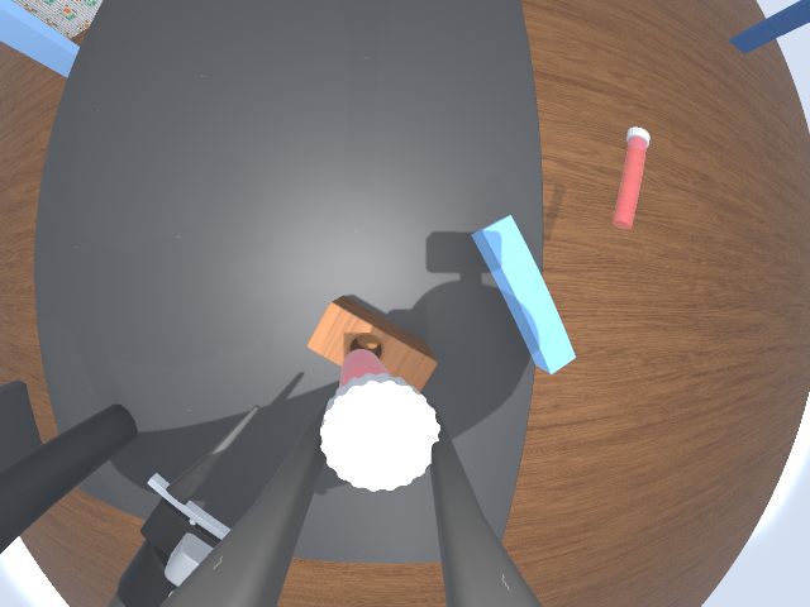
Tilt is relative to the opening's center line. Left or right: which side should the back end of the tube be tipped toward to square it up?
Left

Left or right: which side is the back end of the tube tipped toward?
Right

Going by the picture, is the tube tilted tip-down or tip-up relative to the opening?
tip-down

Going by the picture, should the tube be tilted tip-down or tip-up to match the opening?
tip-up

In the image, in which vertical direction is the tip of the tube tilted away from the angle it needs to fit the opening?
Down
